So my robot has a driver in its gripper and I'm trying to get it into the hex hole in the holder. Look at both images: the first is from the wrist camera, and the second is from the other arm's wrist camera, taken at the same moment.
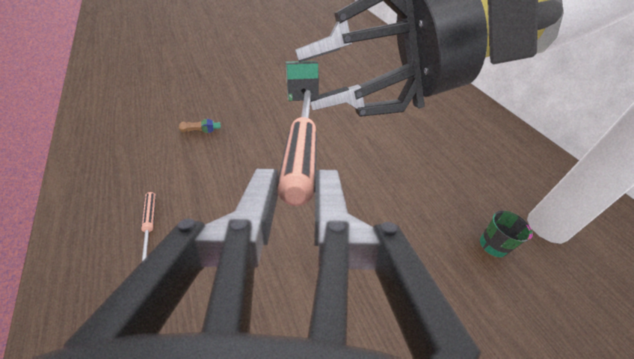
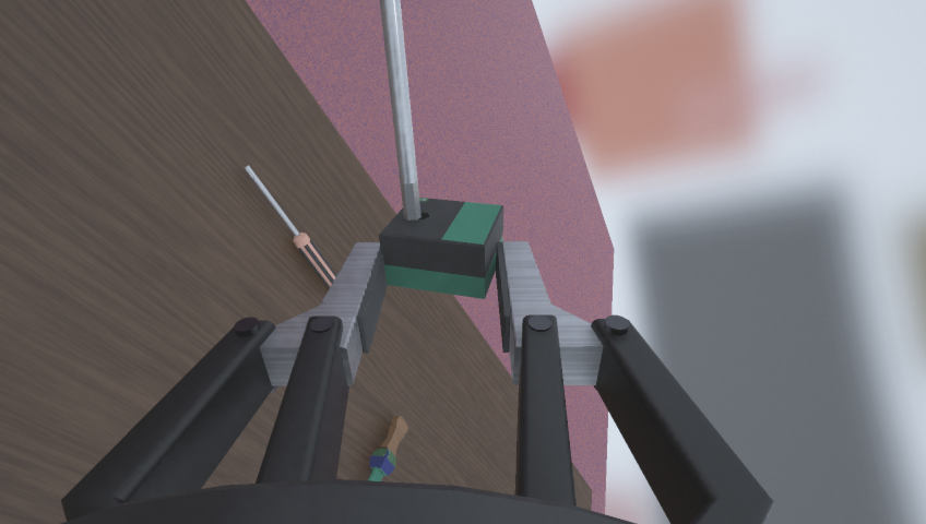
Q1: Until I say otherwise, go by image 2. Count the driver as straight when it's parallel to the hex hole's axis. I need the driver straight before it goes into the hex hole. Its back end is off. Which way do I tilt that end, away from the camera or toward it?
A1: Toward the camera.

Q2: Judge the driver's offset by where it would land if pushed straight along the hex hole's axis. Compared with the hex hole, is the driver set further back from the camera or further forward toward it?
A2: Further forward

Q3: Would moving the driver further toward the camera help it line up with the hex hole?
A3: No

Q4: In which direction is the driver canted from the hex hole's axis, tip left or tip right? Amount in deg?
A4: right, 1.1°

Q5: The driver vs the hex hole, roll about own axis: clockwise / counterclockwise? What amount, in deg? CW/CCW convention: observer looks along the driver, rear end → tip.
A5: Hard to tell from this view: probably between 1.0° counterclockwise and 31.0° counterclockwise. A closer look or another angle would help.
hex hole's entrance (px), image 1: [303, 91]
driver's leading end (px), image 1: [307, 92]
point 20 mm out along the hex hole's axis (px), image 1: [306, 96]
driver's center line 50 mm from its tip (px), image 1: [305, 113]
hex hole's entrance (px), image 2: [421, 215]
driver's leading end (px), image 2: [412, 218]
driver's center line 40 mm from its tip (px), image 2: [395, 54]
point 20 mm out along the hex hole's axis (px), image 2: [415, 143]
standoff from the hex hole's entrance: 0.5 mm
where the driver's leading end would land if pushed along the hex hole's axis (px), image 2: [412, 220]
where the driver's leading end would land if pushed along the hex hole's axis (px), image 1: [307, 92]
